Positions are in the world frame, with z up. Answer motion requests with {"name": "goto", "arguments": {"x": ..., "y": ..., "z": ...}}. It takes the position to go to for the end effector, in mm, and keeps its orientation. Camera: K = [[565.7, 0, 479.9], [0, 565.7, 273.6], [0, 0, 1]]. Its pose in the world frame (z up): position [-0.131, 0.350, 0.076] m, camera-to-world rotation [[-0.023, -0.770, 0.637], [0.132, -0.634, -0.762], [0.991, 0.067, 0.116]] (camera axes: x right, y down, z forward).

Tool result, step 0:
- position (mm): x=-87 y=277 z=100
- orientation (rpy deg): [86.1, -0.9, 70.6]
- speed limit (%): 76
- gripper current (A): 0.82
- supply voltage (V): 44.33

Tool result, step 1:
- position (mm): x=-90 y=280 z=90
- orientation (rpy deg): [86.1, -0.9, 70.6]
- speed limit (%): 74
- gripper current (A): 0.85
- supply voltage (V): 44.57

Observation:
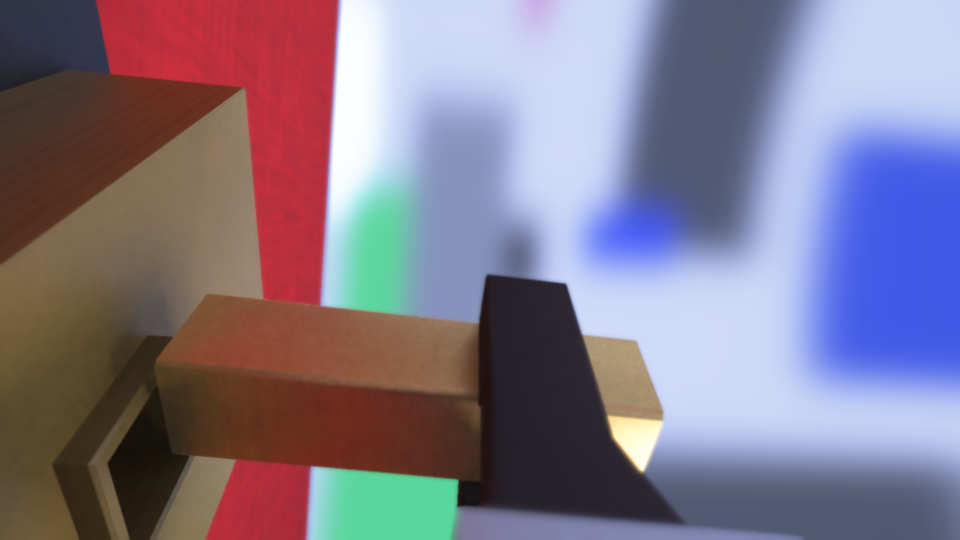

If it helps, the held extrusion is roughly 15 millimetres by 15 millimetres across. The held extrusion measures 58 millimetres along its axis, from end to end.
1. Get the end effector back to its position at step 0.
{"name": "goto", "arguments": {"x": -87, "y": 277, "z": 100}}
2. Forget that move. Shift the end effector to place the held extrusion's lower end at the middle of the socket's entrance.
{"name": "goto", "arguments": {"x": -100, "y": 277, "z": 88}}
